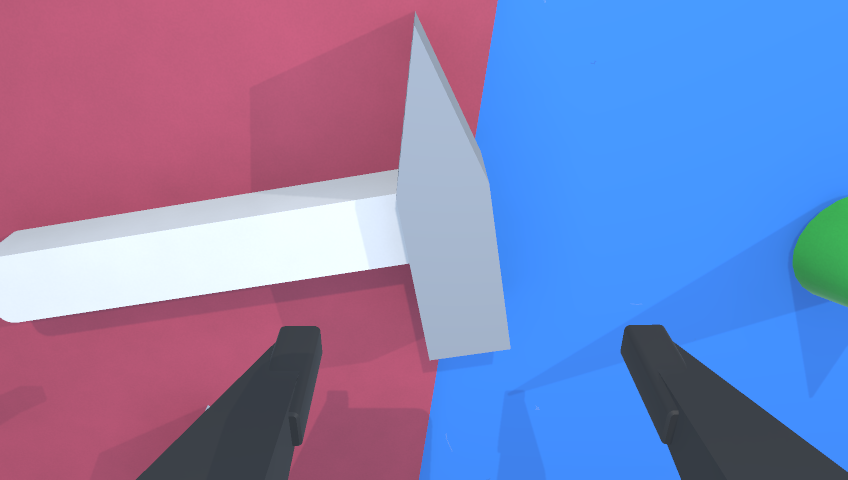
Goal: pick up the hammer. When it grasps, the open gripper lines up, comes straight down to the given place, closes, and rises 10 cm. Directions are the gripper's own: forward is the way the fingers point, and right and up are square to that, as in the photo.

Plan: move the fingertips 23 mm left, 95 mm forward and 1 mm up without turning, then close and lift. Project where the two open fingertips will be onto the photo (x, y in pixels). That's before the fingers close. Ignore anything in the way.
(294, 173) and (478, 173)

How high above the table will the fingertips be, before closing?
14 mm

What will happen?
A finger hits the hammer on the way in.
